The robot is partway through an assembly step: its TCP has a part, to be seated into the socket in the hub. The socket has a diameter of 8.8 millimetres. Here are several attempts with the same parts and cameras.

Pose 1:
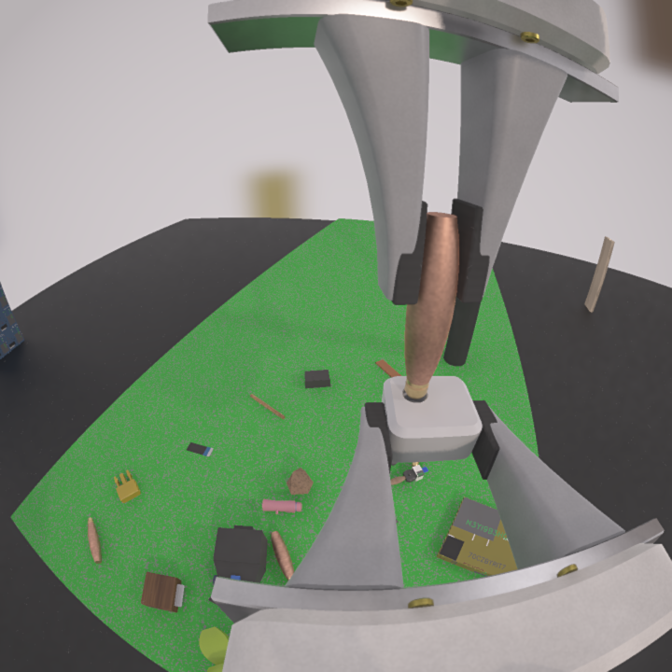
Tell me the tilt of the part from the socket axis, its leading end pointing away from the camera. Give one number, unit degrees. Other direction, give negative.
0
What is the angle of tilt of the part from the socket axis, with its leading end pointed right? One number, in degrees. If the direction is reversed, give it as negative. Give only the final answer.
0
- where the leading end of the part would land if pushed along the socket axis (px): (415, 393)
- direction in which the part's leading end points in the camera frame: [0.00, 0.85, 0.52]

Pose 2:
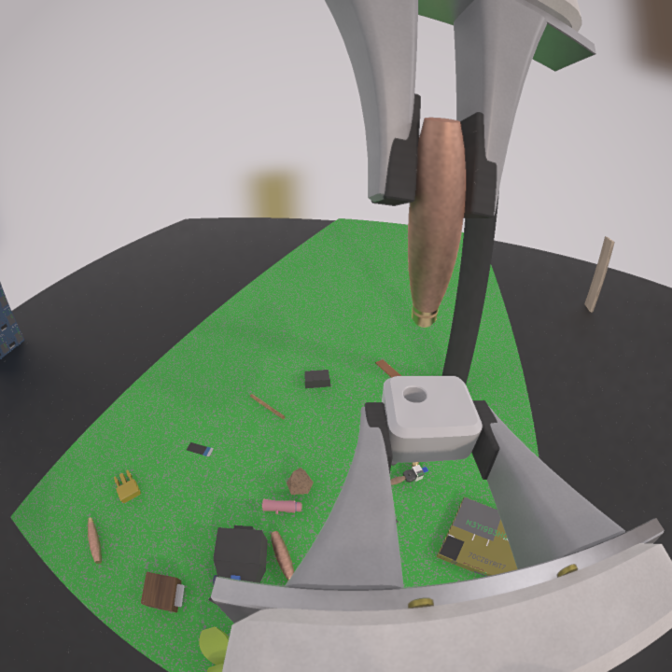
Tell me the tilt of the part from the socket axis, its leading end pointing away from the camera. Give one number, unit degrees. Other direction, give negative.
15
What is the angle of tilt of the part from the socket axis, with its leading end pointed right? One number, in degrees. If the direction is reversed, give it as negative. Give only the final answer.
0
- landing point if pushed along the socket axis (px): (412, 384)
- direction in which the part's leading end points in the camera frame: [0.08, 0.70, 0.71]
